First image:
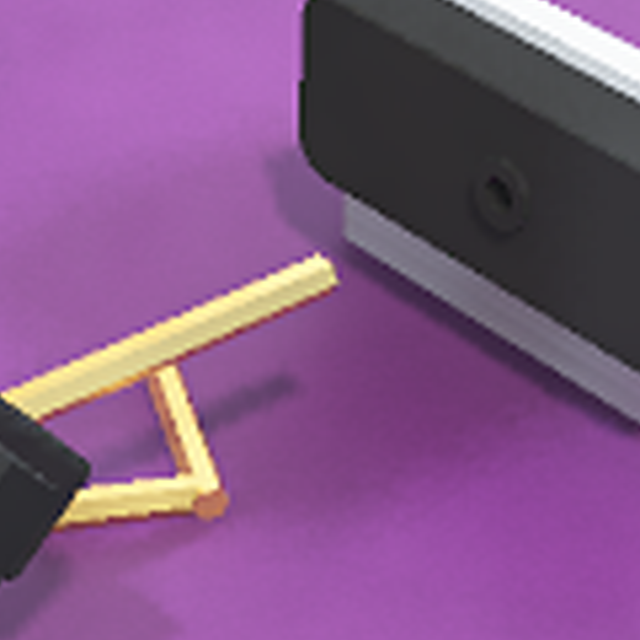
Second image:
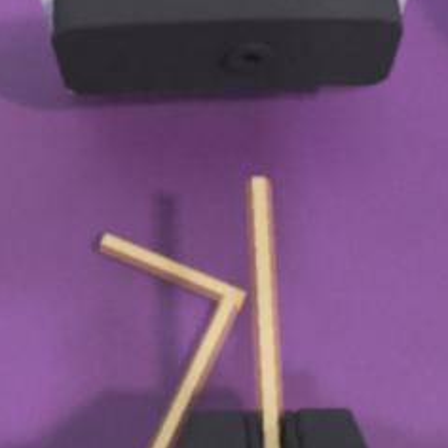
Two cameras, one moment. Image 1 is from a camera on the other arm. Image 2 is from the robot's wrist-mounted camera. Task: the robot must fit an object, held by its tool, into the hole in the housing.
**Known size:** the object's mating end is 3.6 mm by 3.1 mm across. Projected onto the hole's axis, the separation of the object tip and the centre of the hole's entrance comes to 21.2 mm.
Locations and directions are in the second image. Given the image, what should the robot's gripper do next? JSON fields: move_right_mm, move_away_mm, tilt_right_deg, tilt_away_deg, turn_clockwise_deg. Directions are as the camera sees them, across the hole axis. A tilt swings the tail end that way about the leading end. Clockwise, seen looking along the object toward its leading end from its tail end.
{"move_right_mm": 0.0, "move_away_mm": -0.1, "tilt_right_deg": 0, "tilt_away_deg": 0, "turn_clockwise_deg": 0}
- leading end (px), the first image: (326, 274)
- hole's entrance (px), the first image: (498, 196)
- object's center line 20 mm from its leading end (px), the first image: (149, 352)
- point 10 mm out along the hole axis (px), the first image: (418, 231)
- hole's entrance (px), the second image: (250, 59)
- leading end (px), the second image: (258, 181)
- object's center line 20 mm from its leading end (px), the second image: (264, 311)
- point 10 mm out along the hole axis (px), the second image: (254, 114)
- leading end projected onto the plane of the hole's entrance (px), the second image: (250, 60)
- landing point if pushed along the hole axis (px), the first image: (498, 197)
